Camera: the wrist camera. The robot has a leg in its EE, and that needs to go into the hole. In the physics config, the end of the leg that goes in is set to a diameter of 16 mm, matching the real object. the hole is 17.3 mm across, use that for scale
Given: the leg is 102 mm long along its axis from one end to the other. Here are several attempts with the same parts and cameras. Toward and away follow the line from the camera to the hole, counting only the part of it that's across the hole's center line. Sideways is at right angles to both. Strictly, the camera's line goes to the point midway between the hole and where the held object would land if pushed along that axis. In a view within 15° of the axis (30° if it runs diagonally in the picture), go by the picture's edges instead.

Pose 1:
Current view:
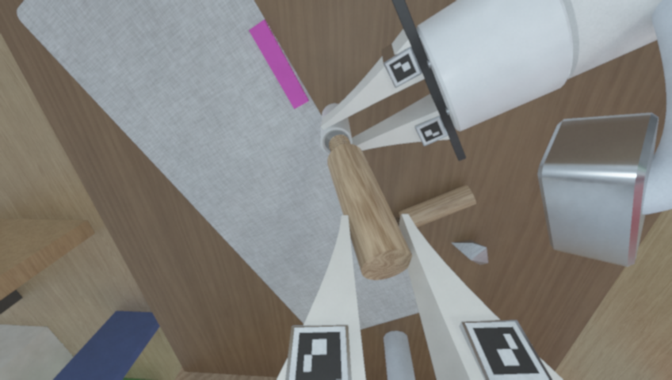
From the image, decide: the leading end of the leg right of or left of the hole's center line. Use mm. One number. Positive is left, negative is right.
-2
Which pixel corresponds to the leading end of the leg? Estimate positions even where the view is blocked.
(339, 143)
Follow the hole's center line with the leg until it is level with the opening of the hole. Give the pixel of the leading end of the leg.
(339, 142)

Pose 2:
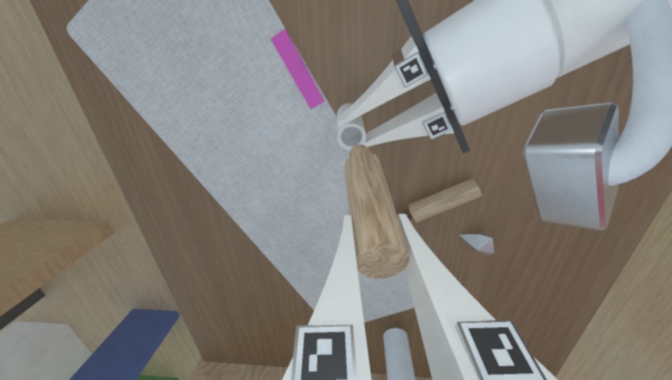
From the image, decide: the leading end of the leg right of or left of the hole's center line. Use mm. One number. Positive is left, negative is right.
-4
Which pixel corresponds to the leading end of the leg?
(359, 153)
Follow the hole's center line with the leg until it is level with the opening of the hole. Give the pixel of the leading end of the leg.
(357, 141)

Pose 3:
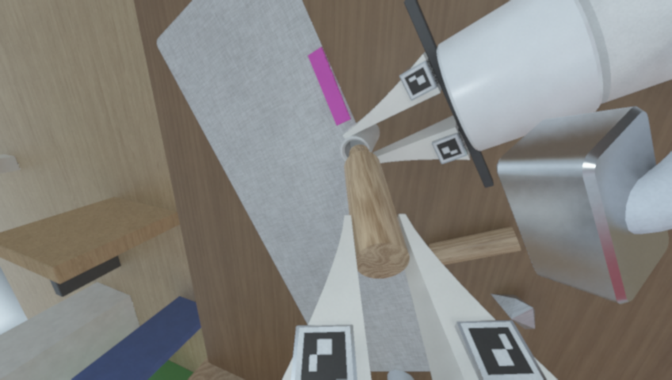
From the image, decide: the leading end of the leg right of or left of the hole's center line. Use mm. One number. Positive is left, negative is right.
-4
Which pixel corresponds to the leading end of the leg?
(359, 153)
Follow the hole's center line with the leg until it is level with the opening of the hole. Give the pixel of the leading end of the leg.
(359, 152)

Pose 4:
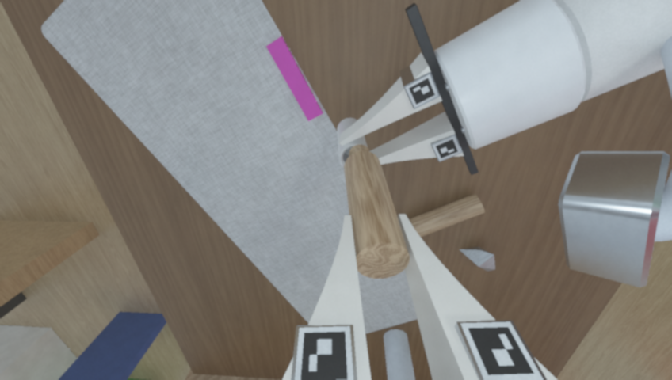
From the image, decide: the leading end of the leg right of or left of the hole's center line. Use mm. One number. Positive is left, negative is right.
-4
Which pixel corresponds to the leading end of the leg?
(359, 153)
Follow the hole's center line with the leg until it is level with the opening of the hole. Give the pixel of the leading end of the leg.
(359, 153)

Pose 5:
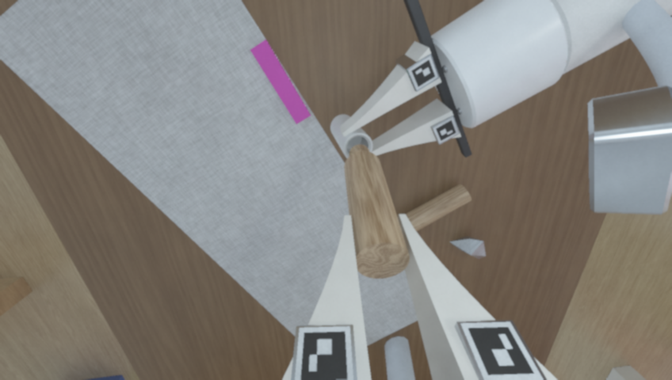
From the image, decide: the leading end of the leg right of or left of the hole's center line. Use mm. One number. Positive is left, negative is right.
0
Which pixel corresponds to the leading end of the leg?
(359, 153)
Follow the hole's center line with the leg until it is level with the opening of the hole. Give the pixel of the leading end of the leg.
(357, 151)

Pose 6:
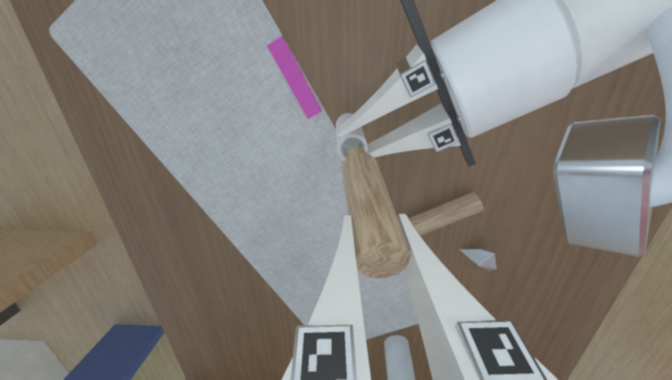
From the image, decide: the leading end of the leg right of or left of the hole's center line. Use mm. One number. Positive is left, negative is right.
-2
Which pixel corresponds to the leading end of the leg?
(356, 155)
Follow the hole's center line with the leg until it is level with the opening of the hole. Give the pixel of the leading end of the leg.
(355, 151)

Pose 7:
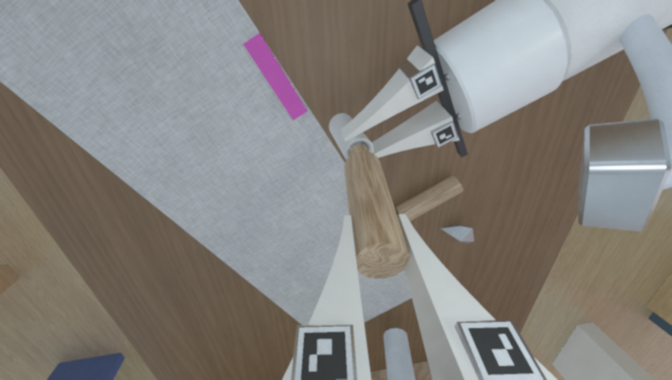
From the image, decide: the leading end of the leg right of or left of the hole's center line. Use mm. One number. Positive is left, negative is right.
+1
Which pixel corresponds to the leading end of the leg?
(359, 153)
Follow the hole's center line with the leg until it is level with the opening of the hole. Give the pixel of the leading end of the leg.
(357, 150)

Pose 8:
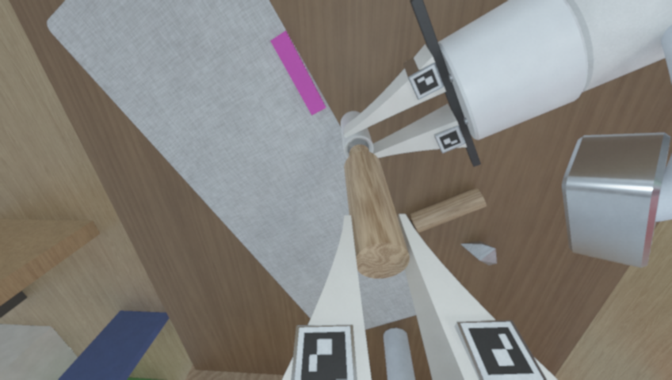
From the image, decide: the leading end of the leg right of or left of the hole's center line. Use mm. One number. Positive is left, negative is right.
0
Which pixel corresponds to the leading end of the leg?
(359, 153)
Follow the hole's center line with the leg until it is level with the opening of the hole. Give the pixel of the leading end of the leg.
(358, 149)
